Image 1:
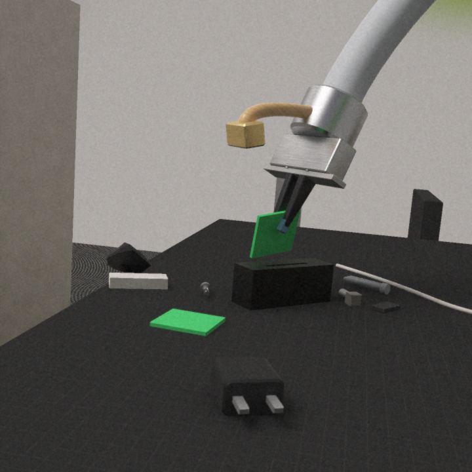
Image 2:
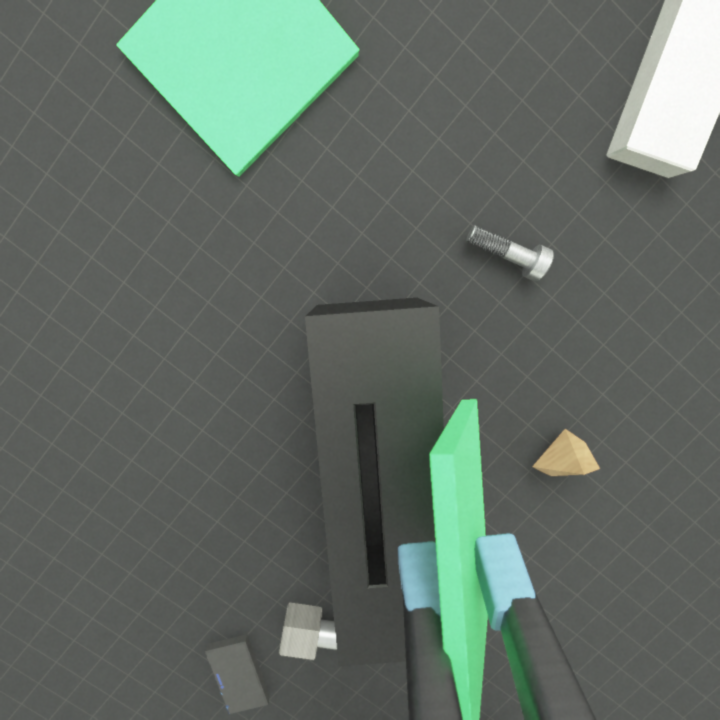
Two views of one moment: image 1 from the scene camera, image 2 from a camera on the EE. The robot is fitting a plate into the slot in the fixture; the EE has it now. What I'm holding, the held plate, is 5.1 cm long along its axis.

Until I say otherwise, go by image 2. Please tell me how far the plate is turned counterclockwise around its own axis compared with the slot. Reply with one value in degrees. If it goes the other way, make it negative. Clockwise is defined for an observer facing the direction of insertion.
+2

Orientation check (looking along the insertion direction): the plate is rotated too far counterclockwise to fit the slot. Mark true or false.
True

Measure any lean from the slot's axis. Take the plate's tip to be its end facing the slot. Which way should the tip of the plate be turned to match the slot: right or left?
Left

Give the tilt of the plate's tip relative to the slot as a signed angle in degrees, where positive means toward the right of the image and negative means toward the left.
+17°

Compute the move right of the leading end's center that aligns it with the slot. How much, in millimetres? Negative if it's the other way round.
-27.6

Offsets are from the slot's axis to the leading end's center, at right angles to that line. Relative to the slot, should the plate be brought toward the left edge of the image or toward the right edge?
It should be brought toward the left edge.

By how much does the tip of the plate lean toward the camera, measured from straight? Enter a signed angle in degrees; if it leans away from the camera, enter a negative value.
-11°

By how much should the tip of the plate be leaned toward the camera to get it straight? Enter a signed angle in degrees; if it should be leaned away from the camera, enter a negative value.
11°
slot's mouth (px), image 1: (286, 264)
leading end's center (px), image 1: (271, 253)
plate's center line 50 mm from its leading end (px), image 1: (279, 213)
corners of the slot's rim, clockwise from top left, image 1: (264, 265), (305, 262), (308, 263), (267, 266)
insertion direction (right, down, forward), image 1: [-0.07, 0.98, 0.17]
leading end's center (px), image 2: (475, 498)
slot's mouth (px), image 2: (371, 499)
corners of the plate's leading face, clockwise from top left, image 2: (462, 399), (476, 399), (489, 595), (475, 594)
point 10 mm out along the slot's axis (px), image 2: (372, 518)
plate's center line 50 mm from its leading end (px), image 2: (453, 612)
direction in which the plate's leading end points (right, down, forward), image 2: [0.31, -0.09, 0.95]
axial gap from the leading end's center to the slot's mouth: 6.1 mm
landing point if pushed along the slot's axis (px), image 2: (470, 488)
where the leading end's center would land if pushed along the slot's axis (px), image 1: (270, 259)

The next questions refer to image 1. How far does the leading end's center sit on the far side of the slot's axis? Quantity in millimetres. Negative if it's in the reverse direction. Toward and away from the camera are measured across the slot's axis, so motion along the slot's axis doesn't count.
+21.5

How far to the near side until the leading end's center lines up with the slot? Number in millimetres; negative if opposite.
+21.5

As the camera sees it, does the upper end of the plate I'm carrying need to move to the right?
No

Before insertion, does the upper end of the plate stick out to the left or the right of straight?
right
